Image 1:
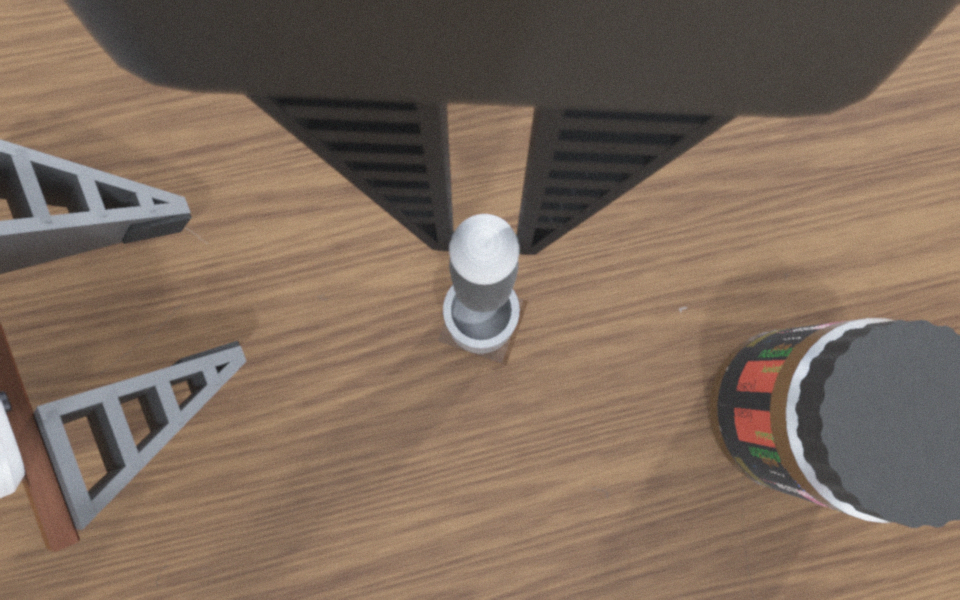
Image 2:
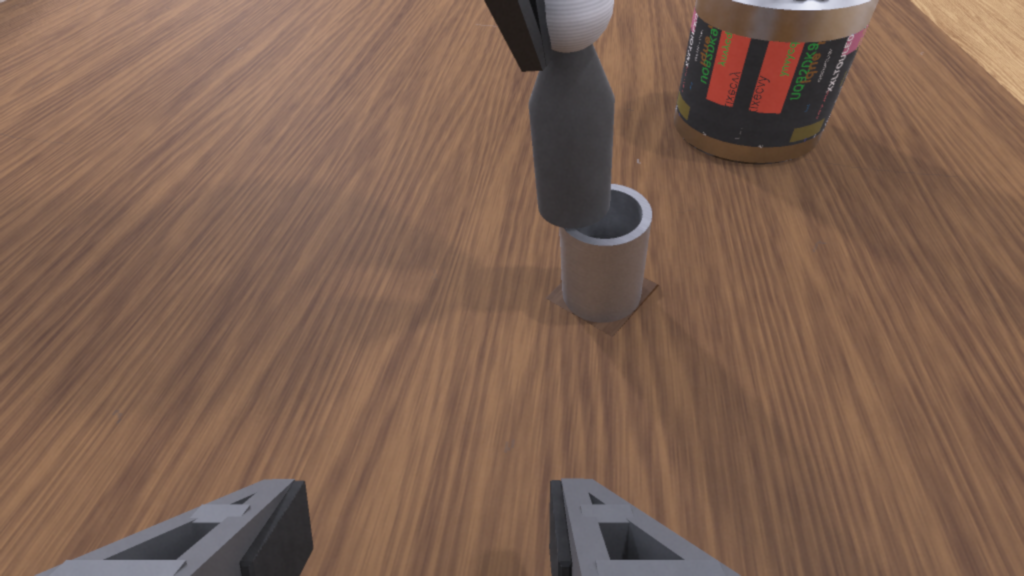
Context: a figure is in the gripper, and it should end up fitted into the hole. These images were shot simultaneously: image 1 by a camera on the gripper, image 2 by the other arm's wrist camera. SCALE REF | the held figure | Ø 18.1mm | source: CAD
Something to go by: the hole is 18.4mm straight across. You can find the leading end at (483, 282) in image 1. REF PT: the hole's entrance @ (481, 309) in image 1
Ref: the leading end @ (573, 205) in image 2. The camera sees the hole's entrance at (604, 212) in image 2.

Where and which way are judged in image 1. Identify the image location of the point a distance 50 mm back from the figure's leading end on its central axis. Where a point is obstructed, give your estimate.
(484, 248)
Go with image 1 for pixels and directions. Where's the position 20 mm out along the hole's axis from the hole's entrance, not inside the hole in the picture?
(481, 301)
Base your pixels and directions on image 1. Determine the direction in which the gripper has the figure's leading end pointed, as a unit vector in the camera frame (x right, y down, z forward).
[0.00, 0.14, 0.99]
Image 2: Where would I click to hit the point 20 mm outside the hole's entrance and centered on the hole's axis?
(607, 144)
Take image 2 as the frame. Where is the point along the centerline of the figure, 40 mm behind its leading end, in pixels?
(569, 48)
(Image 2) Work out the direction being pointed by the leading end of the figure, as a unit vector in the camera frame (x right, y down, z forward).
[0.11, 0.64, 0.76]
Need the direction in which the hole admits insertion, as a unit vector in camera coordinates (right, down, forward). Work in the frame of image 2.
[0.10, 0.64, 0.76]
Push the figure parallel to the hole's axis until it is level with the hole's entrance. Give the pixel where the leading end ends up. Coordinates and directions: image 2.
(573, 205)
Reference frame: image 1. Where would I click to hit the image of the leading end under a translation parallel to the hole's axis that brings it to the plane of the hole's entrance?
(483, 282)
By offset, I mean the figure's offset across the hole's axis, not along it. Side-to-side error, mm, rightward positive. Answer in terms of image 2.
-8 mm
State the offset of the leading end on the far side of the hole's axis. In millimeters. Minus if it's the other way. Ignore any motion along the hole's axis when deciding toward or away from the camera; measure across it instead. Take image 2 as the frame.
3
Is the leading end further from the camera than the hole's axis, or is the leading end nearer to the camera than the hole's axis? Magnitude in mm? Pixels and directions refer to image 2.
Further, 3 mm
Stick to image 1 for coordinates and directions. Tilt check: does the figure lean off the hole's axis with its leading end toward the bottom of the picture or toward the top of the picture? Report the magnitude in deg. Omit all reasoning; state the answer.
0°
